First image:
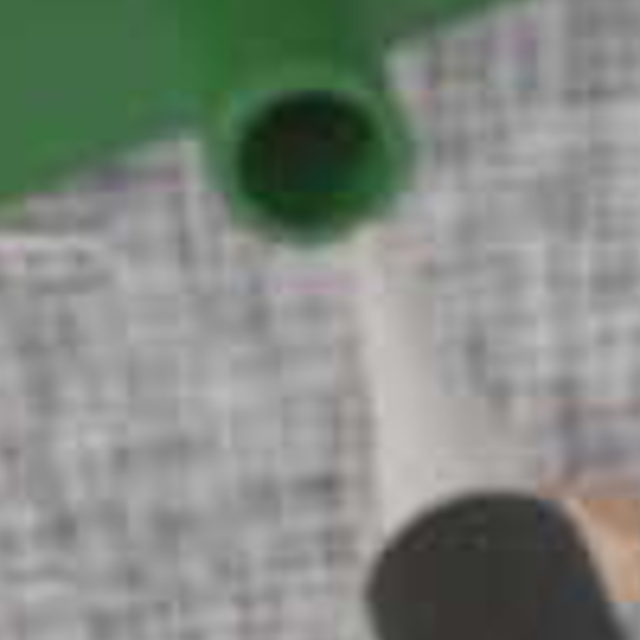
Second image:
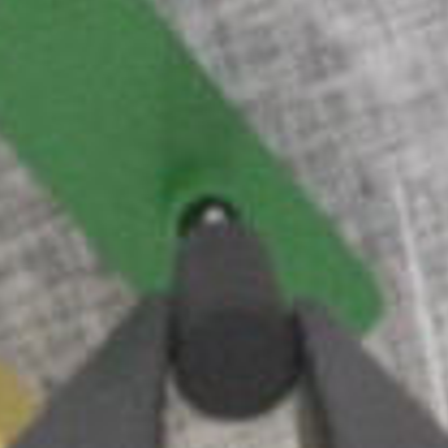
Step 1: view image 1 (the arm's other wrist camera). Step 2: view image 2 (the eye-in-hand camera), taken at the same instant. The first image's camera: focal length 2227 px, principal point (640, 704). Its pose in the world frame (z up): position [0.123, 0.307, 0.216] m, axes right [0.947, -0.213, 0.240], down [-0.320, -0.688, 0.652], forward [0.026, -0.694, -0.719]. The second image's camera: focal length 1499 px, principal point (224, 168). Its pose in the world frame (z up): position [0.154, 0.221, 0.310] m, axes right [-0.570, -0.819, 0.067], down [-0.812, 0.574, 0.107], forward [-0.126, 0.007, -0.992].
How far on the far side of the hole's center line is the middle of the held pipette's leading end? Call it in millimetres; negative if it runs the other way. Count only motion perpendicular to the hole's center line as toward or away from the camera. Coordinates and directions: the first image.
2
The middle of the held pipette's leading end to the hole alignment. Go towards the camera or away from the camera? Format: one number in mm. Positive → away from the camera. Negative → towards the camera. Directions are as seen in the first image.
-2
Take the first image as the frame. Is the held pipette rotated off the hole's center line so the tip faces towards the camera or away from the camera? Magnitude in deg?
2 deg away
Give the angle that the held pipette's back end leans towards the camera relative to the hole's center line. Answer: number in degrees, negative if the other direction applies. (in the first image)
2
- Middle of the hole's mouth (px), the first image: (311, 161)
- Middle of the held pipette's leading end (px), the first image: (370, 237)
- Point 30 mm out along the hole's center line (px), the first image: (378, 399)
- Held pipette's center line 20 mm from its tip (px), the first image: (419, 389)
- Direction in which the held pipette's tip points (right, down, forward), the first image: [-0.24, -0.62, 0.75]
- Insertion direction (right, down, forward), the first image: [-0.24, -0.65, 0.72]
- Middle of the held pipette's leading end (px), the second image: (214, 217)
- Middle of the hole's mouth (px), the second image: (209, 227)
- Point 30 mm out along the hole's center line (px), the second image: (222, 259)
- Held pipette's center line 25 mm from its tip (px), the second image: (218, 246)
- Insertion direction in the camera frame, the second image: [-0.07, -0.11, 0.99]
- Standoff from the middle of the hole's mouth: 9 mm
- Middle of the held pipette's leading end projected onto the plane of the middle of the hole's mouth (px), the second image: (211, 209)
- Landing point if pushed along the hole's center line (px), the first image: (350, 173)
